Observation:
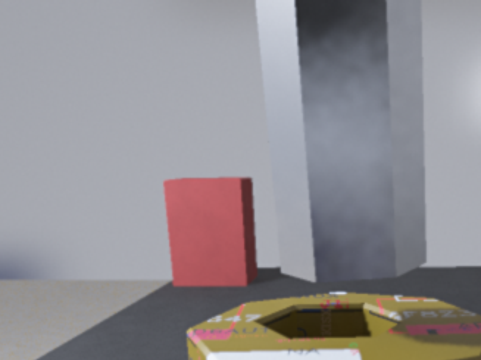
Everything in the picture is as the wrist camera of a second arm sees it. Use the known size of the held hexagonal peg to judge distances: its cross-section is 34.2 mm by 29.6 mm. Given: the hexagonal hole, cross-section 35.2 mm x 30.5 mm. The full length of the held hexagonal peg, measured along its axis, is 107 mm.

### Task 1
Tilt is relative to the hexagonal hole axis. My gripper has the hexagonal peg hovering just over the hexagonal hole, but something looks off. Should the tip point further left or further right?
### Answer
Further left.

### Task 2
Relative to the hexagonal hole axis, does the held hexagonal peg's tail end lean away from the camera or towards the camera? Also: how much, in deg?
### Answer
0 degrees

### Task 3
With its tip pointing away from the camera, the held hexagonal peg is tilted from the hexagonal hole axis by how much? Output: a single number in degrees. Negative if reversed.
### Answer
0

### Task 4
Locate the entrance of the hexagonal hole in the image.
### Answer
[330, 319]

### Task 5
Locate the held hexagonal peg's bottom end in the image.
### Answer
[353, 267]

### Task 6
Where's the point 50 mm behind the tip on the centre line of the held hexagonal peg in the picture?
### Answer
[340, 31]

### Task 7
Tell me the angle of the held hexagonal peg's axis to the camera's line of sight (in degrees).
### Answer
80 degrees

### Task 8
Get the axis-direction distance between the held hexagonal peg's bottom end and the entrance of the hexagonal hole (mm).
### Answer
12.4 mm

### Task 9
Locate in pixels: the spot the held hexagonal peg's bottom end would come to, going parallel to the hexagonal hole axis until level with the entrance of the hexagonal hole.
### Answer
[353, 318]
